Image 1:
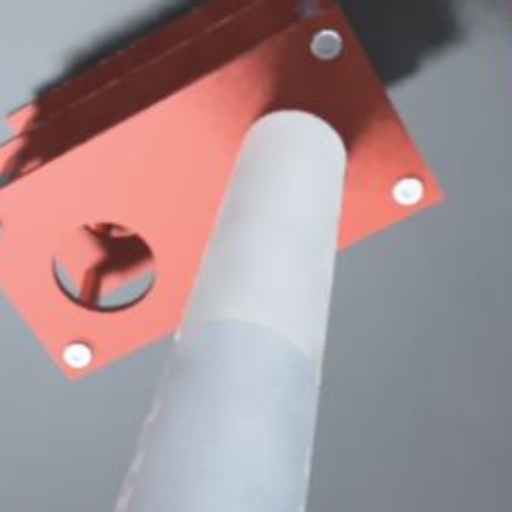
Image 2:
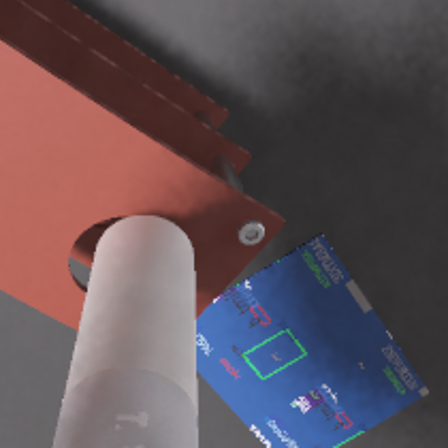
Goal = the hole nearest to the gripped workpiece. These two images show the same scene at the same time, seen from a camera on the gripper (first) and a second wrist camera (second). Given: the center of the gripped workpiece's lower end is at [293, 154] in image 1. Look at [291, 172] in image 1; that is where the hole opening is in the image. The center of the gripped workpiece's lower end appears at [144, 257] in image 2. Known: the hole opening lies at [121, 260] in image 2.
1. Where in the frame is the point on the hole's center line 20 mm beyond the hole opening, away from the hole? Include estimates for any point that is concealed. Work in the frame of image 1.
[304, 222]
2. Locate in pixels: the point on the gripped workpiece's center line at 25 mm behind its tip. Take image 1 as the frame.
[276, 229]
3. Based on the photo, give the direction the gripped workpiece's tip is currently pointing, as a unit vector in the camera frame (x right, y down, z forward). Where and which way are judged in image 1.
[0.24, -0.40, 0.88]
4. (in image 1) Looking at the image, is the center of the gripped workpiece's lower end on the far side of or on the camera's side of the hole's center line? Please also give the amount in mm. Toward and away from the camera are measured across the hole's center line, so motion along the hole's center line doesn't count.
4.7 mm to the camera's side
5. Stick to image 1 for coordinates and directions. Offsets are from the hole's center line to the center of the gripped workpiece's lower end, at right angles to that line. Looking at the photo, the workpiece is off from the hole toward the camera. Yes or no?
Yes
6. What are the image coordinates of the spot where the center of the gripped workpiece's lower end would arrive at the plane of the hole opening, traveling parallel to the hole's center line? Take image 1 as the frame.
[292, 149]
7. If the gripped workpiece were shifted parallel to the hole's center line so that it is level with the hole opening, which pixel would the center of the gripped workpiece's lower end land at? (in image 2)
[143, 251]
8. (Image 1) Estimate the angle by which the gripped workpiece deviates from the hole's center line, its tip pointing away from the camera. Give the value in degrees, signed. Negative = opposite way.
-2
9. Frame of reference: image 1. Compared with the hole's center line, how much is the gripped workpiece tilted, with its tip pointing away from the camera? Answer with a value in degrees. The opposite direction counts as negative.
-2
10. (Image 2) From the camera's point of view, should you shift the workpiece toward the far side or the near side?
The far side
